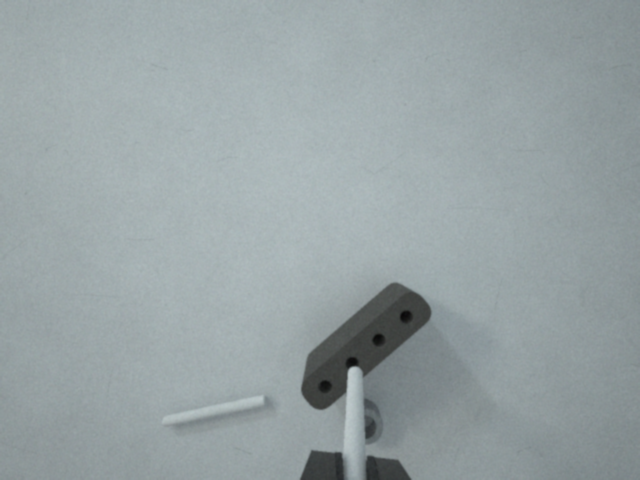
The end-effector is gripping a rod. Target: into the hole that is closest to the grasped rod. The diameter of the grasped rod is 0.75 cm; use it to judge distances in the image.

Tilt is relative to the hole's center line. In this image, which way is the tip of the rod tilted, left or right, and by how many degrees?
Right, 5 degrees
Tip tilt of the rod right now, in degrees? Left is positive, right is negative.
-5°
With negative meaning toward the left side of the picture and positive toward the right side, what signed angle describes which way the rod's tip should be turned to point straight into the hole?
-5°
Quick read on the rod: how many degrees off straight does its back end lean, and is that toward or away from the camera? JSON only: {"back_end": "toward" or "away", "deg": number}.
{"back_end": "away", "deg": 2}
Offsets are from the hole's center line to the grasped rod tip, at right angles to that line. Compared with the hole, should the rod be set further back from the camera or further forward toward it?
Further back
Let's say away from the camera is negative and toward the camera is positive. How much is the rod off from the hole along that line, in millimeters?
+2.7 mm
